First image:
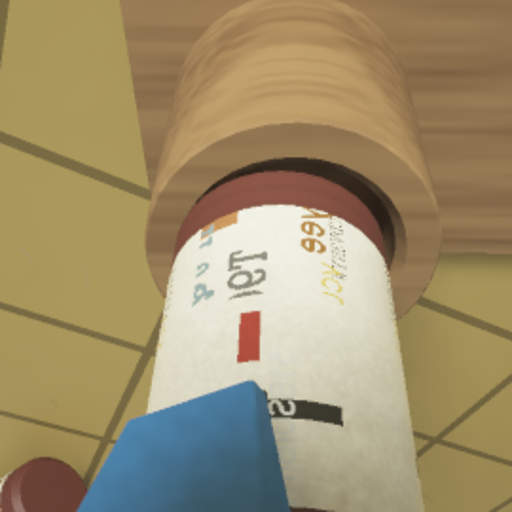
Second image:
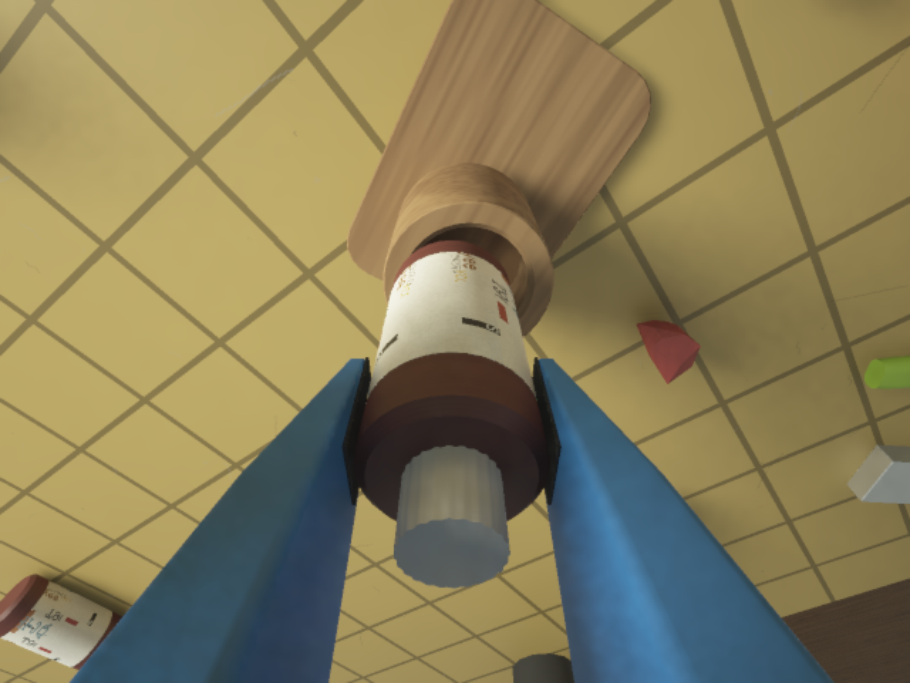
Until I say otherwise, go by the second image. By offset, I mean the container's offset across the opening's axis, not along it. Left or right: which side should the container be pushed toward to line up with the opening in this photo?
right

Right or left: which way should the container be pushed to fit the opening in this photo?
It should be pushed to the right.

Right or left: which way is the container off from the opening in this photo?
It's off to the left.
